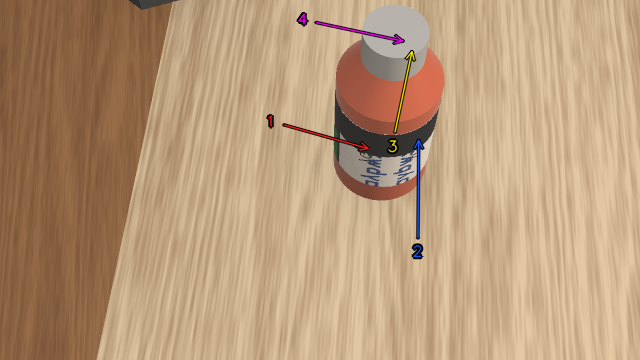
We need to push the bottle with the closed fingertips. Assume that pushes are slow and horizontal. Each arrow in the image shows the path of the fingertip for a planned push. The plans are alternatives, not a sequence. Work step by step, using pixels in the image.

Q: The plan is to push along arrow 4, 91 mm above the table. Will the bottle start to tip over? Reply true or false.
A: Center of mass: (385, 111)
Path: (315, 22) to (402, 41)
The push is 91 mm up, and the edge of the base is 24 mm past the center of mass.
Tipping takes table friction over about 0.3, and most tables have more.
Answer: true

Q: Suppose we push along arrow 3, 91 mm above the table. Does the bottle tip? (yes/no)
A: Center of mass: (385, 111)
Path: (395, 132) to (411, 51)
The push is 91 mm up, and the edge of the base is 24 mm past the center of mass.
Tipping takes table friction over about 0.3, and most tables have more.
Answer: yes
